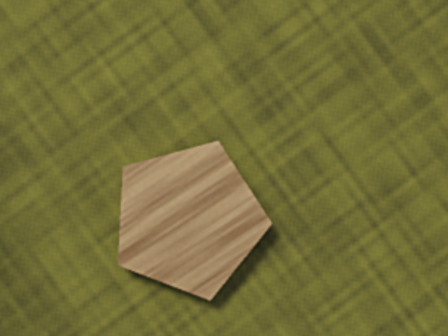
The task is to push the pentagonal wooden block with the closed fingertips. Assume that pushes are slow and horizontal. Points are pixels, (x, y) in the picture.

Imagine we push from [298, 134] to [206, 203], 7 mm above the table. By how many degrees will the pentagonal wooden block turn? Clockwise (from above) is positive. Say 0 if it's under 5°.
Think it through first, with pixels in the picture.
In the picture, it goes mostly left.
The center of mass is at [188, 219].
The push's line passes through the center of mass.
Pushing left, through the center of mass, slides it with almost no turn.
Answer: 0
